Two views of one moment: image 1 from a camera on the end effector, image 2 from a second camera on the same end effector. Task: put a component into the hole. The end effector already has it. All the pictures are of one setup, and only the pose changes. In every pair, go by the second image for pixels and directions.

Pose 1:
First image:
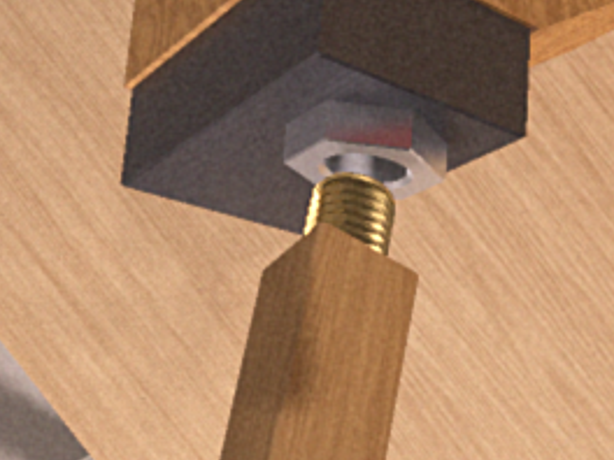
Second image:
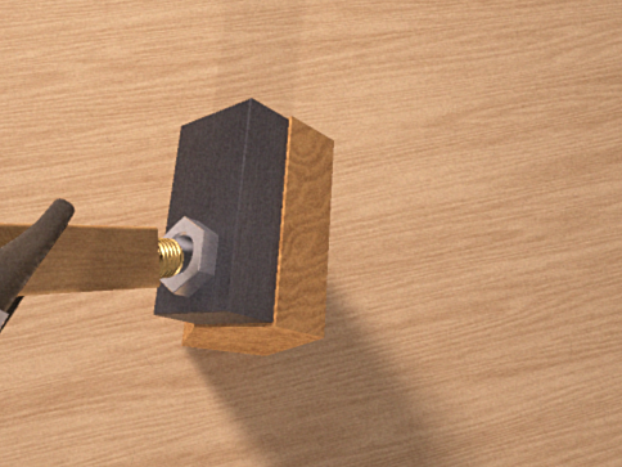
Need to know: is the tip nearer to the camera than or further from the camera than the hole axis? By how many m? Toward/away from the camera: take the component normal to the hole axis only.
nearer, 0.0049 m
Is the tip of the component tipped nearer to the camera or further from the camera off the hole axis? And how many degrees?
further, 19°

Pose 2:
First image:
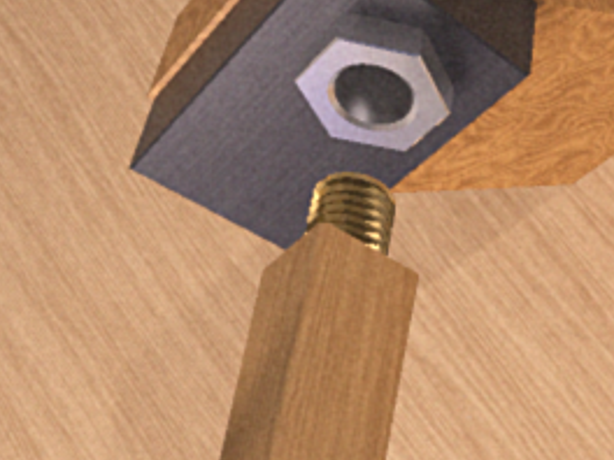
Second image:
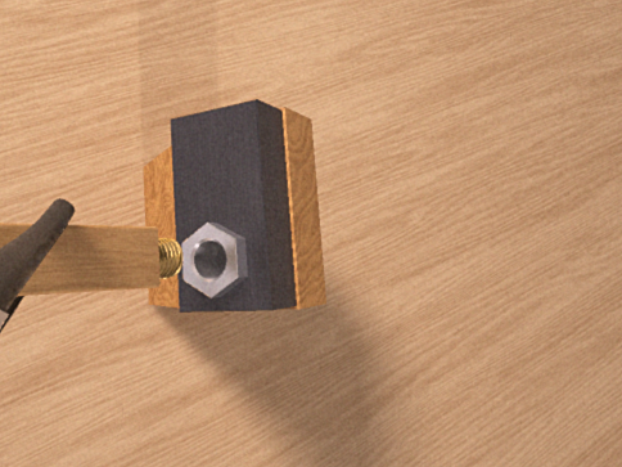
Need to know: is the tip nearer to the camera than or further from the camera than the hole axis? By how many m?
further, 0.0014 m
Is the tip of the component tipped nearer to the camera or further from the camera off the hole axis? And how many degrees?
0°

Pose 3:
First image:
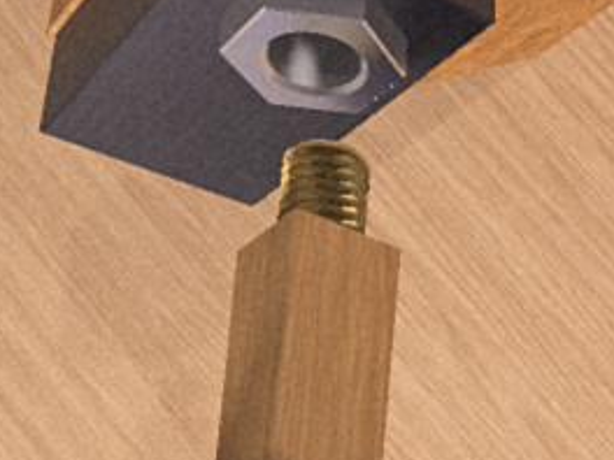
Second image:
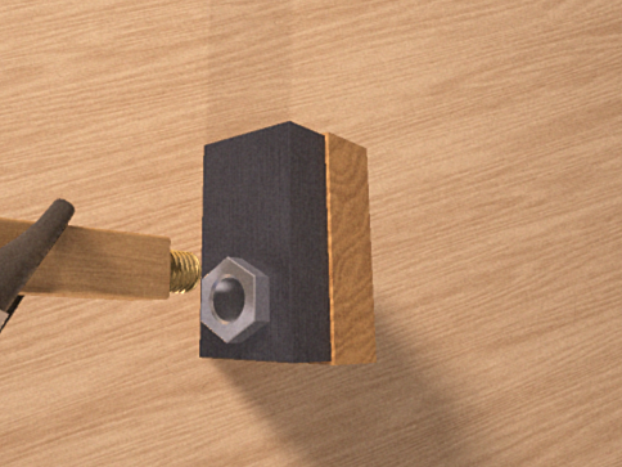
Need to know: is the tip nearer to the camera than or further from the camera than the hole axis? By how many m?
further, 0.0103 m
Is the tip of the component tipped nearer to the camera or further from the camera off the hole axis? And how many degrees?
further, 2°

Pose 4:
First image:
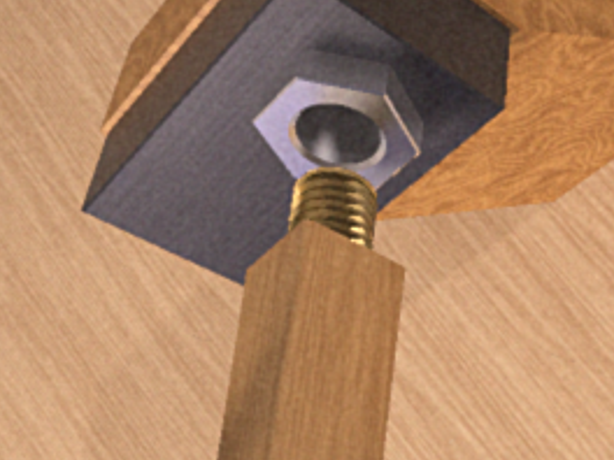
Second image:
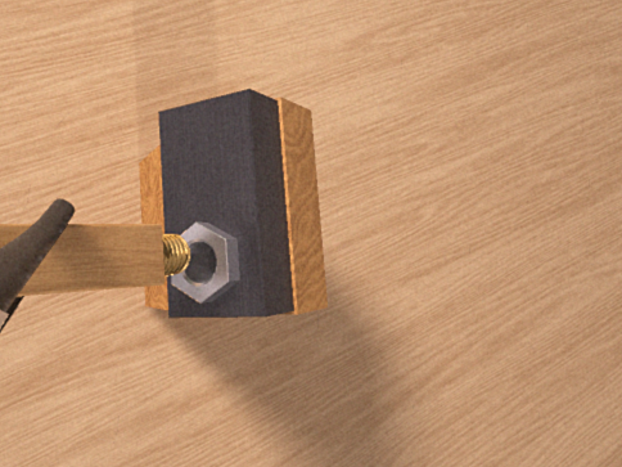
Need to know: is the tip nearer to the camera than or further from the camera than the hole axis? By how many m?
further, 0.0038 m
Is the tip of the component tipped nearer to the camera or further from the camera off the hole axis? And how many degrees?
nearer, 2°
